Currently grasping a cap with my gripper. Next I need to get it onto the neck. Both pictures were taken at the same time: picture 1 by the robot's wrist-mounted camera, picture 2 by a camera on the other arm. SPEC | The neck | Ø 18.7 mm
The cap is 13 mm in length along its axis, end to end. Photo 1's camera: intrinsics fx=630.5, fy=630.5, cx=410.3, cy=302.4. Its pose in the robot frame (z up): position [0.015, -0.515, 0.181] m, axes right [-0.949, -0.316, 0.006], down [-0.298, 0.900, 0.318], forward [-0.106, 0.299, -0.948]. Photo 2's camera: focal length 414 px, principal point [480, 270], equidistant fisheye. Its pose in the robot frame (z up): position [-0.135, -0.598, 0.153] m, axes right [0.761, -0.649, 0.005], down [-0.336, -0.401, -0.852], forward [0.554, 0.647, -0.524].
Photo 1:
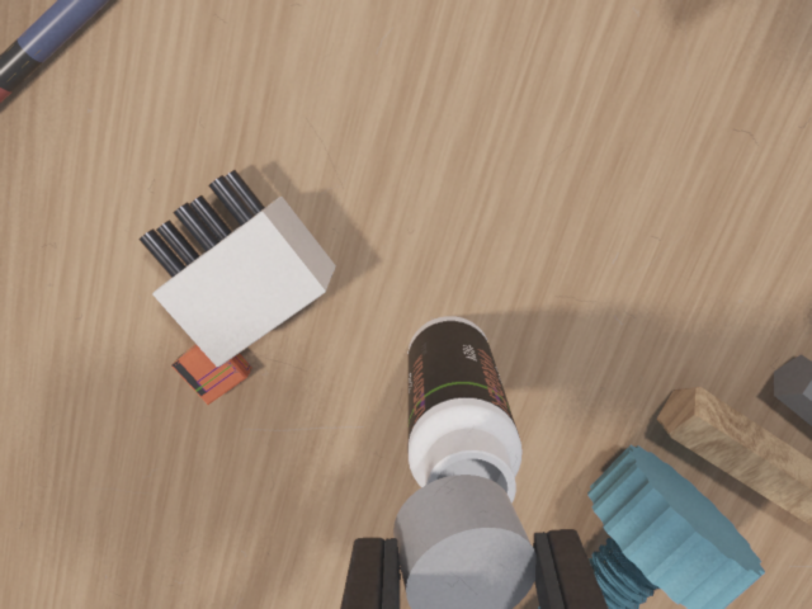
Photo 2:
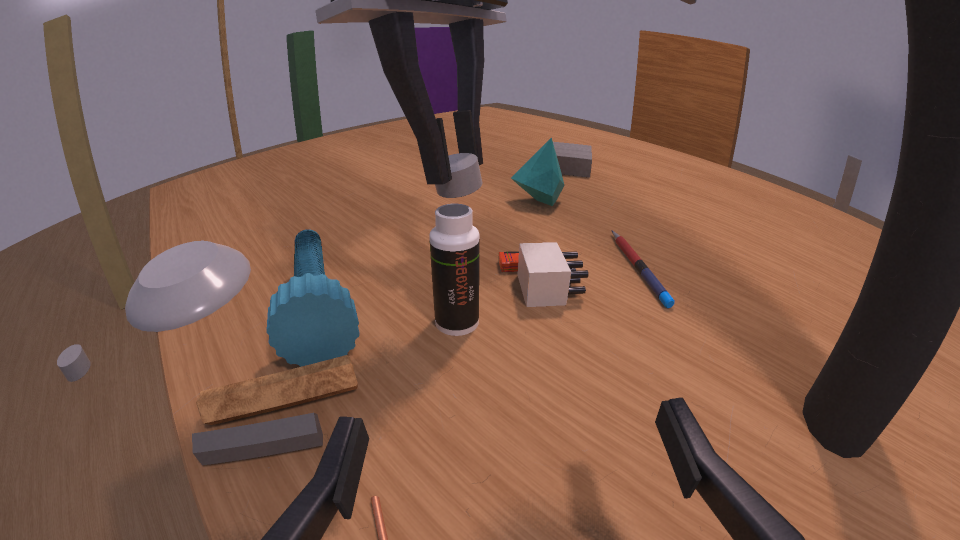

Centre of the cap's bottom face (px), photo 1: [453, 522]
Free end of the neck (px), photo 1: [470, 490]
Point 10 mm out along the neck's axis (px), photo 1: [475, 522]
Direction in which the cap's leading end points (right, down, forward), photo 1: [-0.19, -0.41, 0.89]
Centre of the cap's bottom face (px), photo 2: [459, 187]
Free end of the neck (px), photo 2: [453, 210]
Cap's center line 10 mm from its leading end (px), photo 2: [455, 169]
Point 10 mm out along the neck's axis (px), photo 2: [453, 191]
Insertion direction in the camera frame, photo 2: [0.00, 0.85, 0.52]
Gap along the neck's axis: 11.2 mm
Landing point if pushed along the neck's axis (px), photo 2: [459, 207]
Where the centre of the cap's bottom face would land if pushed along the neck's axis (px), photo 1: [449, 487]
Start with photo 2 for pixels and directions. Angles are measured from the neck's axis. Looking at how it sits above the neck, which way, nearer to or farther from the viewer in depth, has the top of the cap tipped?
Toward the viewer
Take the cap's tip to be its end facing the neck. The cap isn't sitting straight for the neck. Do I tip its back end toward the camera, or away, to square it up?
Away
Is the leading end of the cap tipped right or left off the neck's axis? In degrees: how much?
11° right
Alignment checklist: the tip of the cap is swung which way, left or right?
right
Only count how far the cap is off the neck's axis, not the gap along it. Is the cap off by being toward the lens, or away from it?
Away from the lens, 3.2 mm.
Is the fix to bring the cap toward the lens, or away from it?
Toward the lens, 3.2 mm.
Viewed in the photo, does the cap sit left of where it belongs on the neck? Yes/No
No
